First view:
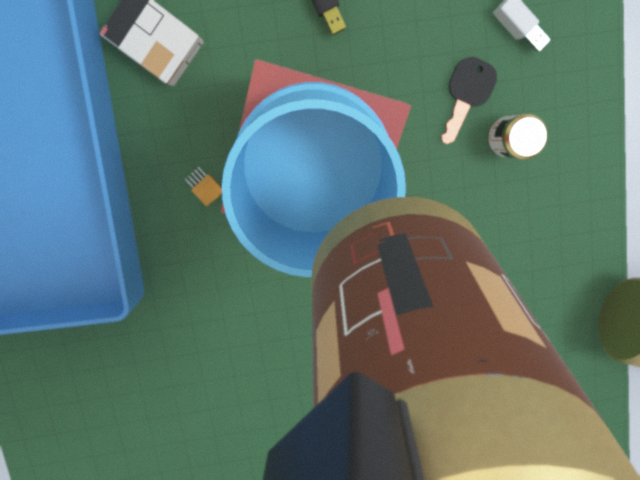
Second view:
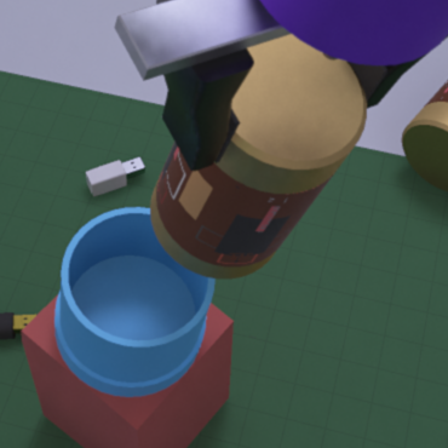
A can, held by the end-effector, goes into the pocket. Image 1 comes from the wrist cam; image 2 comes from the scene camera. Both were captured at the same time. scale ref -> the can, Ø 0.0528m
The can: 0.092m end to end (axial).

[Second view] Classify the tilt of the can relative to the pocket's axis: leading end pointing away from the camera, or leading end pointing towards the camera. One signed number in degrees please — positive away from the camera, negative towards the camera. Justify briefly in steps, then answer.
If it were straight, the can would be seen about 30° from end-on
It's seen about 29° from end-on
Its tail end leans 30 - 29 = 1° towards the camera, so its leading end points away from the camera
So: 1

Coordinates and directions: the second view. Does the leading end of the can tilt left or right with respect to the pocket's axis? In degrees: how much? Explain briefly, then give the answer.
Leading end at (216, 217)
50 mm back along its center line: (251, 156)
If it were straight, that would be at (237, 149)
The difference has a component of 16.0 px right
At about 2.9 px/mm, that's 16.0 / 2.9 = 5.5 mm
Its tail end leans asin(5.5 / 50) = 6° that way, so its leading end points left
So: 6° left

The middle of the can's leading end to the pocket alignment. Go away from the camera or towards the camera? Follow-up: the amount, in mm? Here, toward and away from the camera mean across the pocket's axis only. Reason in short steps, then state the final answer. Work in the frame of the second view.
The second view: leading end at (216, 217), pocket at (138, 274)
The first view: leading end at (397, 274), pocket at (314, 194)
Let g be the gap along the axis, d the offset away from the second view's camera, and s the offset to the right in the second view
s ≈ 23.9 mm
In the second view it looks 27.0 mm out along the axis: 0.43 g + 0.9 d - 0.06 s = 27.0
In the first view it looks 24.6 mm across the axis (right is positive): 0.99 d + 0.17 s = 24.6
Solving: g = 22.7 mm, d = 20.7 mm
So: 20.7 mm towards
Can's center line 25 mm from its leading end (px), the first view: (412, 323)
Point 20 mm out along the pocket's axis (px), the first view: (314, 212)
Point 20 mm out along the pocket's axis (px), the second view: (143, 252)
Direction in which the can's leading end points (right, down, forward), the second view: [-0.23, 0.44, 0.87]
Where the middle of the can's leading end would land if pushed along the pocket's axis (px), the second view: (208, 243)
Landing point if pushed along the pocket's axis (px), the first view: (387, 247)
